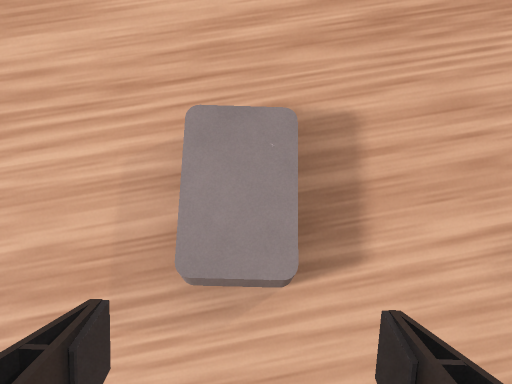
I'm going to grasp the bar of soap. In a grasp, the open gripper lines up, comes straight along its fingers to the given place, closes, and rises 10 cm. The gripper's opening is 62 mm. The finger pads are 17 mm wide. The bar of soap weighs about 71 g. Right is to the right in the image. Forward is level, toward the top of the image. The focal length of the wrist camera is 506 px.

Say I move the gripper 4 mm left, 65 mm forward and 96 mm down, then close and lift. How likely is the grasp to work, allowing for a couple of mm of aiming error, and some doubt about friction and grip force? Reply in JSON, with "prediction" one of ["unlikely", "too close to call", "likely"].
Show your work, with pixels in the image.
Open fingertips: [168, 192] and [305, 198]
Their height above the table: 10 mm
Way in: clear.
The fingers overlap it by 20 mm from their tips.
Width at the pads: 49 mm
Once gripped, the pads press on it head-on.
Weight: about 71 g
Center of mass: [239, 195]
The pads can hold that.
Answer: {"prediction": "likely"}

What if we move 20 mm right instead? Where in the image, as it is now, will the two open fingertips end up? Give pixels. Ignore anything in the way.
[199, 334] and [464, 344]

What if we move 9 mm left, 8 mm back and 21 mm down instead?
[93, 370] and [326, 378]

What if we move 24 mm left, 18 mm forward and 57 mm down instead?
[87, 287] and [265, 294]

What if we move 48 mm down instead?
[148, 340] and [340, 348]
